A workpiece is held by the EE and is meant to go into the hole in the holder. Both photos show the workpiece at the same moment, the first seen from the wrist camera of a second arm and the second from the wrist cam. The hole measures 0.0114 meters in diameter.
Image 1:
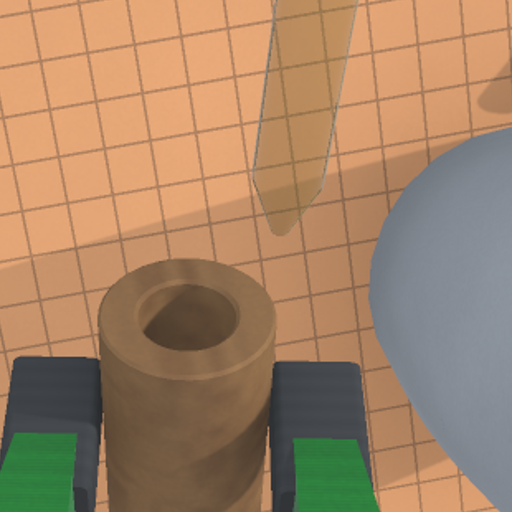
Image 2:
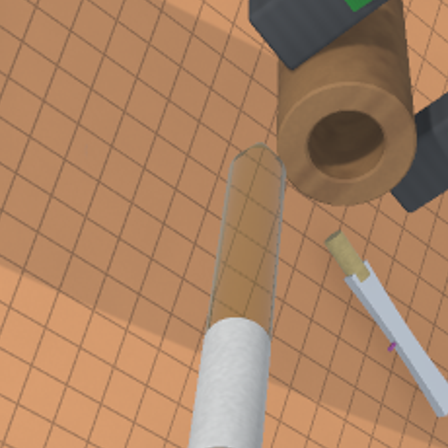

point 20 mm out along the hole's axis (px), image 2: (349, 224)
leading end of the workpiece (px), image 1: (279, 230)
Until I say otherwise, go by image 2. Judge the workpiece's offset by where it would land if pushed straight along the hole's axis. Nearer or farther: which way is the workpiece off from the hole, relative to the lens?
Nearer
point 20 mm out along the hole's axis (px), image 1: (188, 170)
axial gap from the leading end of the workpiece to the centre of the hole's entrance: 6.0 mm
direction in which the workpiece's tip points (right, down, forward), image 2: [0.09, -0.70, 0.71]
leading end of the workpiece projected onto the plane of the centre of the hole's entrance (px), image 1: (276, 270)
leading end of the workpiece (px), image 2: (260, 148)
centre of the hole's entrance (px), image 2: (346, 147)
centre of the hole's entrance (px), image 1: (187, 313)
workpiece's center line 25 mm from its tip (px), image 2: (249, 242)
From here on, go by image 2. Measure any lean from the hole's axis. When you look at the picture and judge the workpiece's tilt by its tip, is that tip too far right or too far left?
The tip is too far right.
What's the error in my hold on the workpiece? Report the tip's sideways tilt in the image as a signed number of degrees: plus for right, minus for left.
2°
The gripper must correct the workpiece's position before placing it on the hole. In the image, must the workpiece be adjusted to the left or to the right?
To the right
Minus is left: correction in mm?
12.5 mm
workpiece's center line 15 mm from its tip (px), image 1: (297, 119)
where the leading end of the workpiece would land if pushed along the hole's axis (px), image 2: (261, 126)
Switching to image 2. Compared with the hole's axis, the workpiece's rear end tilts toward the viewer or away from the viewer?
toward
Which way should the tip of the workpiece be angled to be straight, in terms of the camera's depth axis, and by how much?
Toward the camera, 3°
